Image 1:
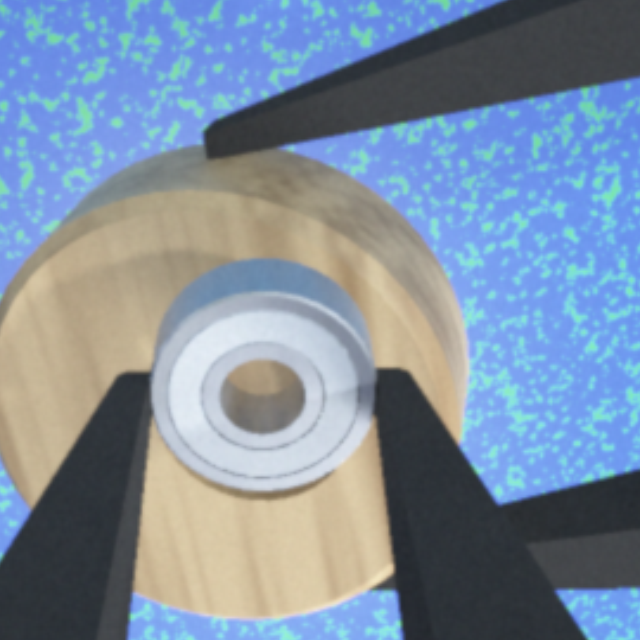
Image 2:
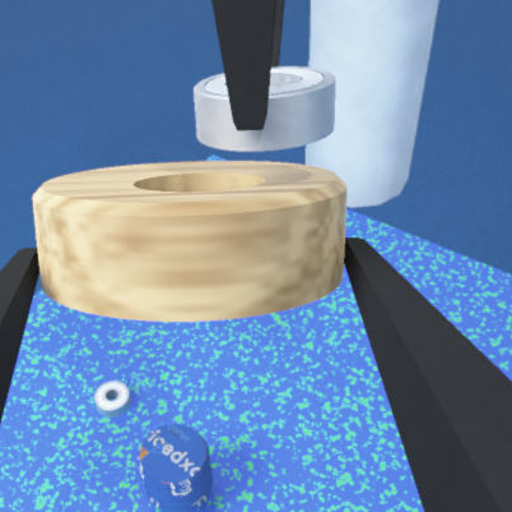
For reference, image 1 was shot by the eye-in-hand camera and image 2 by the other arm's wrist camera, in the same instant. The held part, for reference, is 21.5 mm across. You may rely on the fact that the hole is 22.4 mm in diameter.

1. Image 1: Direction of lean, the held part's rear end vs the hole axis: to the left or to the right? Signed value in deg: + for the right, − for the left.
+11
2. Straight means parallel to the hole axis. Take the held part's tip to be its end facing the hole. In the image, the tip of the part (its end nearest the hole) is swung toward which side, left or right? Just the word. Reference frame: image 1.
left
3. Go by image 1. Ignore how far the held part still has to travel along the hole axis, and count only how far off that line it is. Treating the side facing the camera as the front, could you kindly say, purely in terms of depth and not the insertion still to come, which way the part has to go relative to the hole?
Toward the back
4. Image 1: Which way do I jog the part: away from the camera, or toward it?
away
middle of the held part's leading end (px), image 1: (262,358)
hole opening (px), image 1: (250,414)
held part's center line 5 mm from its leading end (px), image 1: (262,383)
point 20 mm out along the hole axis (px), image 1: (208,515)
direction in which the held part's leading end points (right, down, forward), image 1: [0.05, -0.54, 0.84]
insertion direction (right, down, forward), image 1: [0.25, -0.52, 0.82]
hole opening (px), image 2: (198,181)
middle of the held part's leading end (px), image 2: (264,130)
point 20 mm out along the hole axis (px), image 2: (196,56)
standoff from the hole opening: 0.83 cm
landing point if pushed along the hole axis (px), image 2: (264,183)
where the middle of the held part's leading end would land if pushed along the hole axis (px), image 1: (278,323)
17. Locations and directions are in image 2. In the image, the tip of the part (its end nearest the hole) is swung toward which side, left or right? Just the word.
right
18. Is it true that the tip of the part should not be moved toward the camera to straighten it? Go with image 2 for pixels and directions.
No
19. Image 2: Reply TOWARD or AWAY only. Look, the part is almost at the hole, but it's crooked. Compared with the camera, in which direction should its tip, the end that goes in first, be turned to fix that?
TOWARD
